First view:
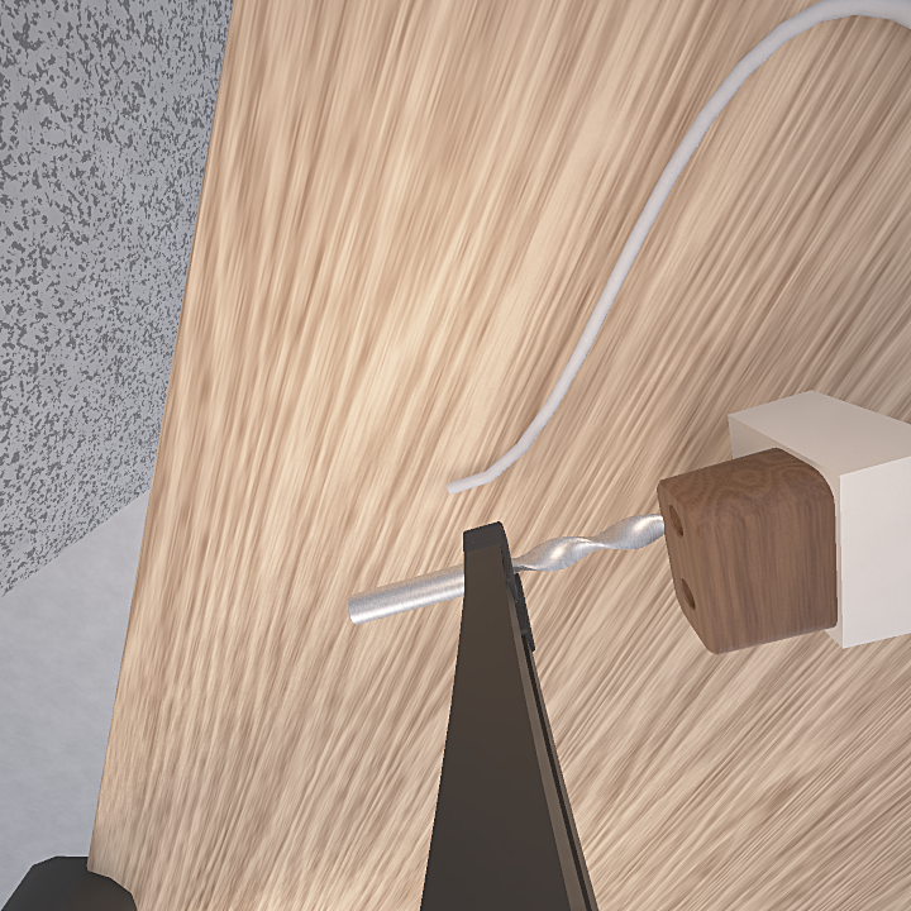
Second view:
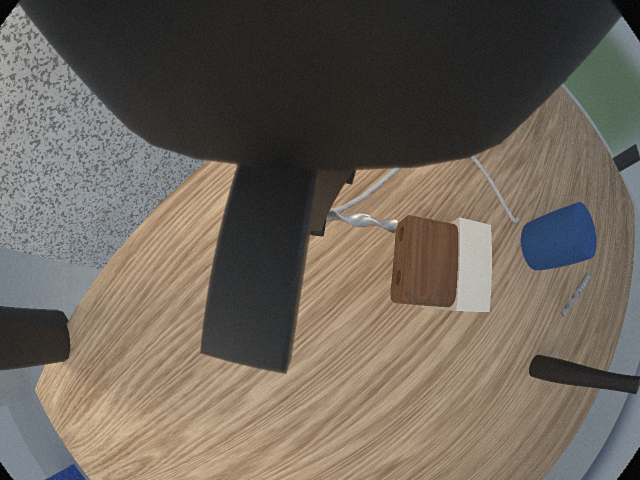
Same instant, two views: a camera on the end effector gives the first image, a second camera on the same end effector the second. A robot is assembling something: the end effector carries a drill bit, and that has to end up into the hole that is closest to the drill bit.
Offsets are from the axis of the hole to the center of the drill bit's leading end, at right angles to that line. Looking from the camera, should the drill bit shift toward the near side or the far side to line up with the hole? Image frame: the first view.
Far side
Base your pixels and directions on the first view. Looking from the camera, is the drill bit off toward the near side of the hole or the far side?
Near side
